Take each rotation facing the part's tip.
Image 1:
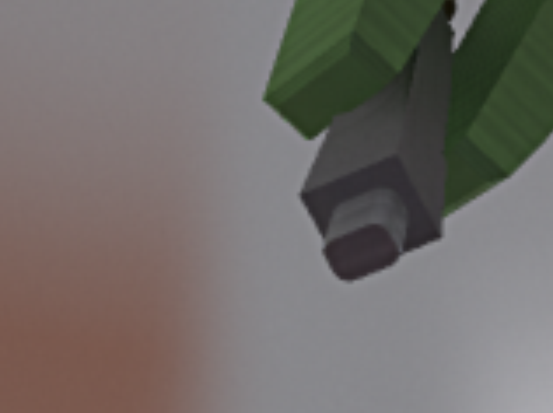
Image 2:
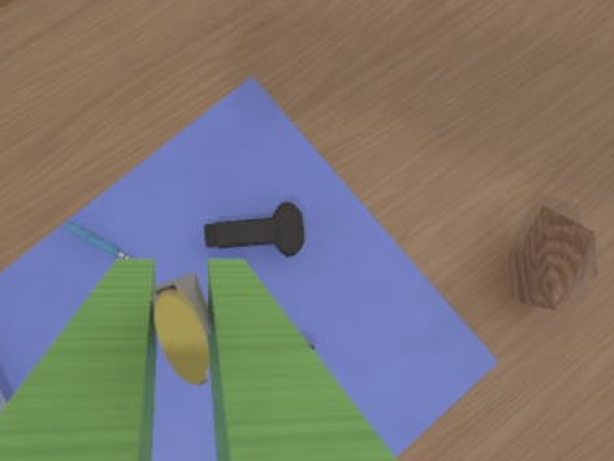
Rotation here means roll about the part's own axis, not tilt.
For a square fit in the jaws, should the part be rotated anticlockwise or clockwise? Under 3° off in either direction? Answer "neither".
Anticlockwise
